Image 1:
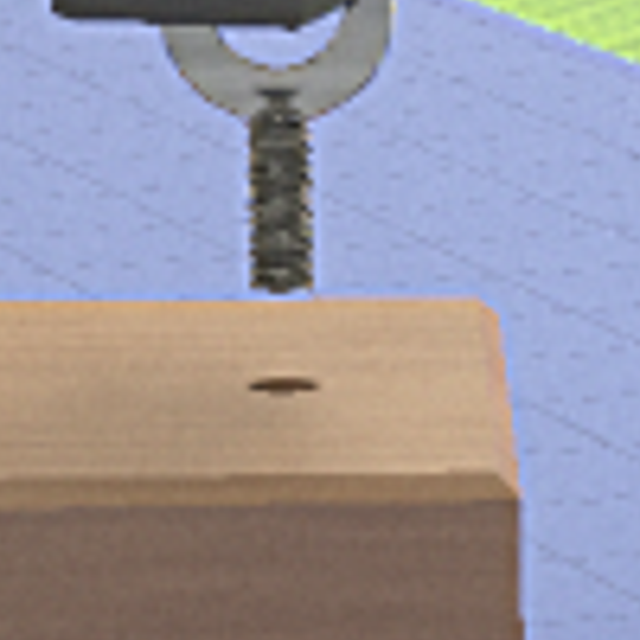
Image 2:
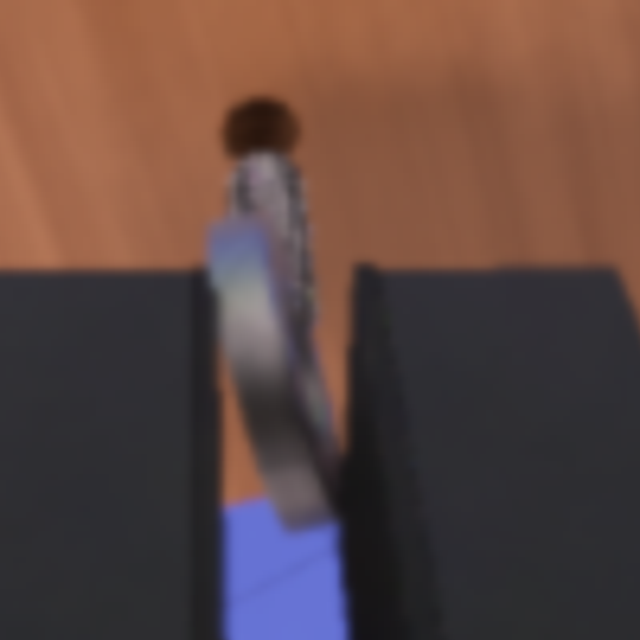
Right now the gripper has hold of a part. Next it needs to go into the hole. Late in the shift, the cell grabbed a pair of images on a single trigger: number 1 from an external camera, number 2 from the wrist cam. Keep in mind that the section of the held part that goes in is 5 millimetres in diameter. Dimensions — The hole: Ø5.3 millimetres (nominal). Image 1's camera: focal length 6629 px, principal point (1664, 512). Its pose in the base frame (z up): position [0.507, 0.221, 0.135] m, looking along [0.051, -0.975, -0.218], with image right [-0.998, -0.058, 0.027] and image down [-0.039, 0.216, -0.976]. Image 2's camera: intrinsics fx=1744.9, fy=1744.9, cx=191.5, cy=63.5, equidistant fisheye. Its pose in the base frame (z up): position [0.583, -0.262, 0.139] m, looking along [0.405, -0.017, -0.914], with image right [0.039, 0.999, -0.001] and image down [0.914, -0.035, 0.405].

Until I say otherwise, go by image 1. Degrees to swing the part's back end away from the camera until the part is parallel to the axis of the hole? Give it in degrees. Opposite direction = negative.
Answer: 0
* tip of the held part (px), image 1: (281, 287)
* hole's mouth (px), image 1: (283, 384)
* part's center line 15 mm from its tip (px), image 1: (278, 89)
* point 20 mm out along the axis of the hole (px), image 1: (278, 120)
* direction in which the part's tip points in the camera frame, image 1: [-0.03, 0.98, 0.22]
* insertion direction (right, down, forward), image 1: [-0.03, 0.98, 0.22]
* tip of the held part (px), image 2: (265, 185)
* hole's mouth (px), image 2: (261, 134)
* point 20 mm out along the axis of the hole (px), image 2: (273, 288)
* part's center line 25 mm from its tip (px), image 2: (283, 411)
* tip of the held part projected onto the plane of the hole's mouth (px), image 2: (261, 134)
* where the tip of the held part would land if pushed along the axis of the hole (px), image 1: (283, 384)
